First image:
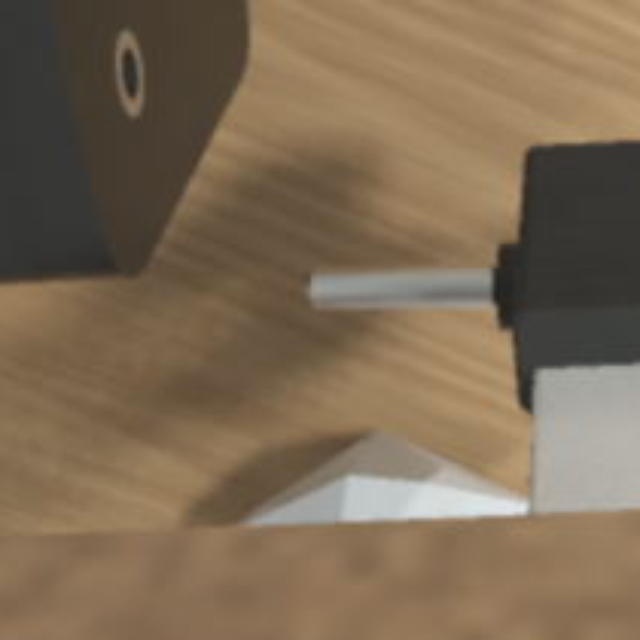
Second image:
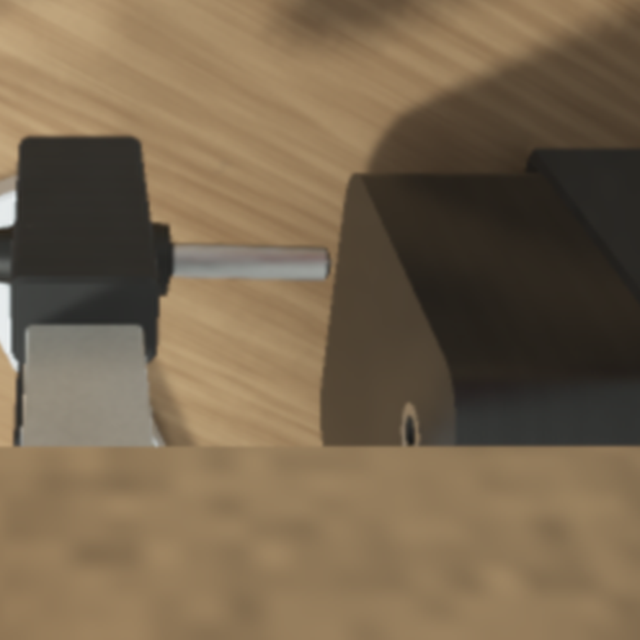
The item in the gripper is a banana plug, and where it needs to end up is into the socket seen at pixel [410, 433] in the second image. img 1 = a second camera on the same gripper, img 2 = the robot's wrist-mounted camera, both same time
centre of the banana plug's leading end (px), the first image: (308, 287)
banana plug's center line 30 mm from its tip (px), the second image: (58, 256)
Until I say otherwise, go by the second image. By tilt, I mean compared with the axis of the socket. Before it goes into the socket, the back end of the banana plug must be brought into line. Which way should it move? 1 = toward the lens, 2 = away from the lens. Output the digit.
2
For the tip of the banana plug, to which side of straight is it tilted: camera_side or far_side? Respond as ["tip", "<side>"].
["tip", "far_side"]
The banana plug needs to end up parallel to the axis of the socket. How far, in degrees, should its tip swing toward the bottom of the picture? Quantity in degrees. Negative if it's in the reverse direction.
-1
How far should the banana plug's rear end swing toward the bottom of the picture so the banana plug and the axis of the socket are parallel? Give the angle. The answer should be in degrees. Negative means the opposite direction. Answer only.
+1
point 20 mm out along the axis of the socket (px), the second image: (242, 433)
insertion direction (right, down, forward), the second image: [1.00, 0.00, 0.00]
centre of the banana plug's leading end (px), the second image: (328, 264)
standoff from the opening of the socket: 12 mm
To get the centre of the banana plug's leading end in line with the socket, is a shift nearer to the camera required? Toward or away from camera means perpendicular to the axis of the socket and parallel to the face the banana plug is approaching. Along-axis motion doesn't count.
no
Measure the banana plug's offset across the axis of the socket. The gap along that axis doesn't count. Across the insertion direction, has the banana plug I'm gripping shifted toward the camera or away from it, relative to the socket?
It has shifted toward the camera.
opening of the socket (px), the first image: (129, 73)
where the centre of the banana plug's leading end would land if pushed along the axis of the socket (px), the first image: (181, 293)
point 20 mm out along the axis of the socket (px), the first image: (360, 61)
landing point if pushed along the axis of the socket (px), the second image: (435, 264)
